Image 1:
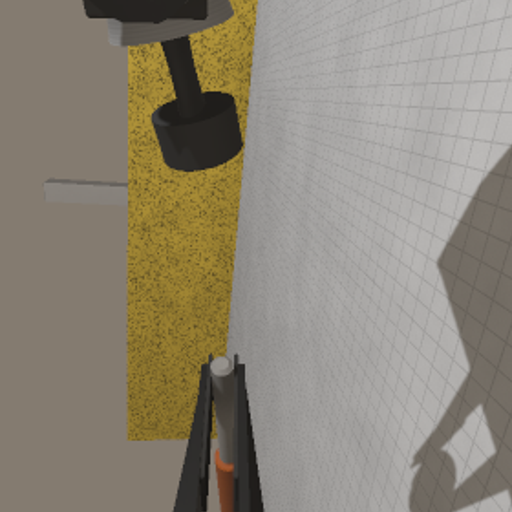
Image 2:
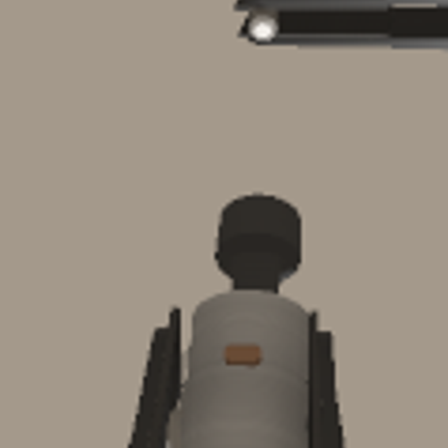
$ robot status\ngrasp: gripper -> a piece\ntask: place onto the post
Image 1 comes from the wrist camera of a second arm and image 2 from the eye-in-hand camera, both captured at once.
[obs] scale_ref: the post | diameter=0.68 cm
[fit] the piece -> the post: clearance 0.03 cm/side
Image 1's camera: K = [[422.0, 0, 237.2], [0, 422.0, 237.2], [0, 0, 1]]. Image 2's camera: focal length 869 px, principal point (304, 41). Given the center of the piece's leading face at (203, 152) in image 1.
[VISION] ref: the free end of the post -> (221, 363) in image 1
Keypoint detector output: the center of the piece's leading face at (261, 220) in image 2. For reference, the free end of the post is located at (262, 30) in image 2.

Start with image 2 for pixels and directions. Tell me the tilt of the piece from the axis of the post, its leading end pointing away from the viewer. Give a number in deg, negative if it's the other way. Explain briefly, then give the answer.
If it were straight, the piece would be seen about 41° from end-on
It's seen about 51° from end-on
Its tail end leans 51 - 41 = 10° away from the viewer, so its leading end points toward the viewer
Answer: -10
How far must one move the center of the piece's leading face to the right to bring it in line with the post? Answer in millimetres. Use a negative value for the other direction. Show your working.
Leading end at (261, 220), post at (262, 30)
Gap along the axis ≈ 70.4 mm
Pushed straight on, it lands at (271, 31)
Its miss has a component of 8.7 px to the right
Scale that way ≈ 4.03 px/mm
Offset = 8.7 / 4.03 = 2.2 mm
Answer: -2.2
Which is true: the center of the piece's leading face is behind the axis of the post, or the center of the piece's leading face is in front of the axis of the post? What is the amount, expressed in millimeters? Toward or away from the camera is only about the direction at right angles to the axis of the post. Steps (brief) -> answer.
Image 2: leading end at (261, 220), post at (262, 30)
Image 1: leading end at (203, 152), post at (221, 363)
Let g be the gap along the axis, d the offset away from image 2's camera, and s the offset to the right in image 2
s ≈ 2.2 mm
In image 2 it looks 33.6 mm out along the axis: 0.48 g + 0.88 d - 0.01 s = 33.6
In image 1 it looks -0.6 mm across the axis (right is positive): -0.97 d - 0.25 s = -0.6
Solving: g = 70.0 mm, d = 0.1 mm
Answer: behind, 0.1 mm
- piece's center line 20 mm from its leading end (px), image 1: (173, 34)
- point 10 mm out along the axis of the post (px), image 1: (220, 342)
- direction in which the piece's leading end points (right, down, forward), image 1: [0.18, 0.78, 0.60]
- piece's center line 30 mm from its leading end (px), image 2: (247, 377)
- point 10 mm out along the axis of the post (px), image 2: (261, 50)
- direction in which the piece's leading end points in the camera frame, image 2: [0.03, -0.63, 0.78]
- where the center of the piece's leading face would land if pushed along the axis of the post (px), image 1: (220, 369)
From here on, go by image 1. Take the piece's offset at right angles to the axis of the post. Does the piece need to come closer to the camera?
No.
